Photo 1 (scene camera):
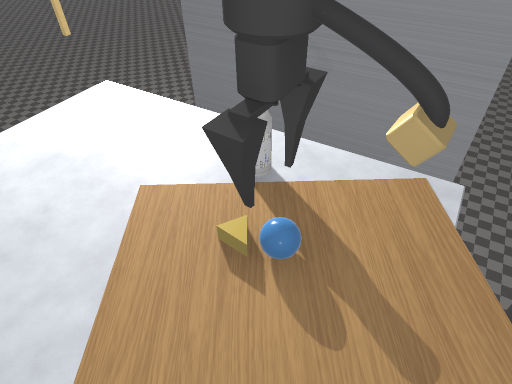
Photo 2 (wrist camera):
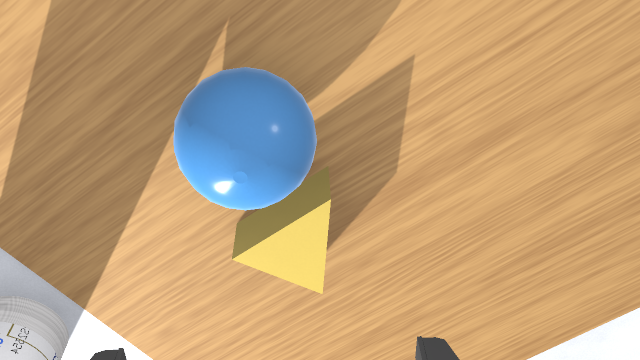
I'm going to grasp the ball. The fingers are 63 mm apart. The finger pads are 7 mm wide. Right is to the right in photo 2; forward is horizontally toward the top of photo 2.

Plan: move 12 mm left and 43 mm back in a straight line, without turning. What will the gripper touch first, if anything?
Nothing
